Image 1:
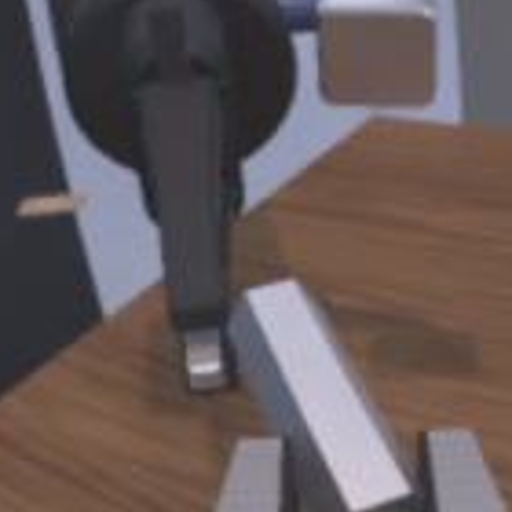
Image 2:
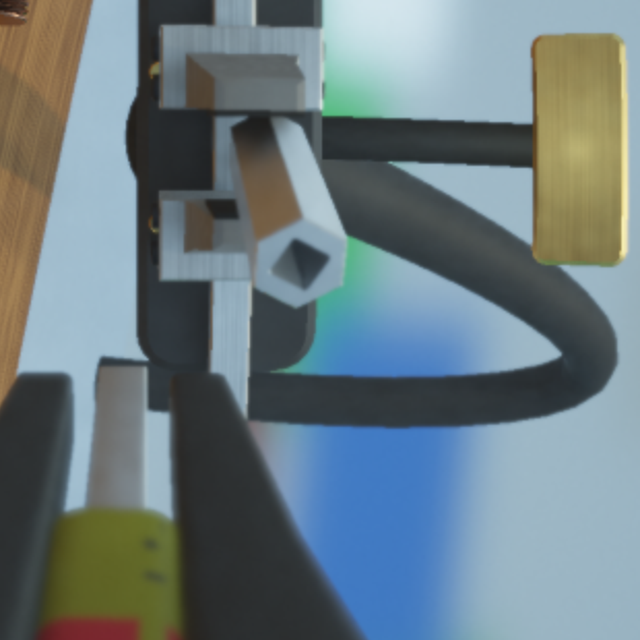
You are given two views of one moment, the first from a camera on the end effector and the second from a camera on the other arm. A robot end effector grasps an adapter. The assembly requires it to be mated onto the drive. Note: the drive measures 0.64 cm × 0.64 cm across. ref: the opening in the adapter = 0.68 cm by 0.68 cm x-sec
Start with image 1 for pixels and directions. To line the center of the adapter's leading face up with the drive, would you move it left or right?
Left
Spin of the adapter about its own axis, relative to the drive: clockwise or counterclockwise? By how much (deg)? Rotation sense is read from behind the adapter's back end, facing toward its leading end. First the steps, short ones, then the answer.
Across its leading end, its midline runs from (239, 339) to (305, 291)
Matched to the drive, that would run from (232, 326) to (311, 304)
So it's rolled about 29° counterclockwise
=> Counterclockwise, 29 degrees
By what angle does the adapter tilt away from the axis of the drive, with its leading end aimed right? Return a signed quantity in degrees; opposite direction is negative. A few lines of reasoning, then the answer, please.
Leading end at (272, 315)
30 mm back along its center line: (342, 455)
If it were straight, that would be at (303, 465)
The difference has a component of 39.6 px right
At about 7.5 px/mm, that's 39.6 / 7.5 = 5.3 mm
Its back end leans asin(5.3 / 30) = 10° that way, so its leading end points left
=> -10
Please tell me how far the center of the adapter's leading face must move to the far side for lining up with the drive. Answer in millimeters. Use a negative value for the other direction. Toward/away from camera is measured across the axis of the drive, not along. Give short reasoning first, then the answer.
Image 1: leading end at (272, 315), drive at (206, 380)
Image 2: leading end at (300, 264), drive at (123, 384)
Let g be the gap along the axis, d the offset away from image 1's camera, and s the offset to the right in image 1
s ≈ 12.7 mm
In image 1 it looks -9.1 mm out along the axis: 0.73 g + 0.68 d - 0.04 s = -9.1
In image 2 it looks 24.4 mm across the axis (right is positive): -1.0 d - 0.06 s = 24.4
Solving: g = 11.7 mm, d = -25.2 mm
=> 25.2
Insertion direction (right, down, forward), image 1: [-0.22, -0.49, 0.84]
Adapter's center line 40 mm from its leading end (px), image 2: (267, 152)
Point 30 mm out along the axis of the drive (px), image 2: (127, 299)
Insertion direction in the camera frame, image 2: [-0.03, 0.28, -0.96]
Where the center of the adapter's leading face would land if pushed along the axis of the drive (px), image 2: (314, 295)
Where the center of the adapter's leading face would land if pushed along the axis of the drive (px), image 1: (262, 269)
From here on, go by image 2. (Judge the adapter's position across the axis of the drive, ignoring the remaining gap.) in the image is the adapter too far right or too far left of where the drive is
too far right
